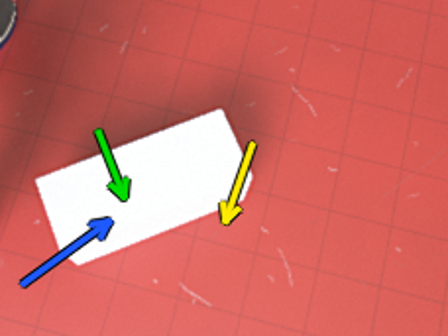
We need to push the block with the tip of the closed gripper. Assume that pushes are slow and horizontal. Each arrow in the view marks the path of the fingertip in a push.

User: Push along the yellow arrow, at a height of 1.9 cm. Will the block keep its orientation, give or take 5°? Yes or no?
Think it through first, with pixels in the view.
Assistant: The push goes from (252, 144) to (225, 221).
In the view, it goes mostly down.
The center of mass is at (146, 190).
The push's line passes right of the center of mass.
Pushing down, right of the center of mass, turns it clockwise.
Answer: No
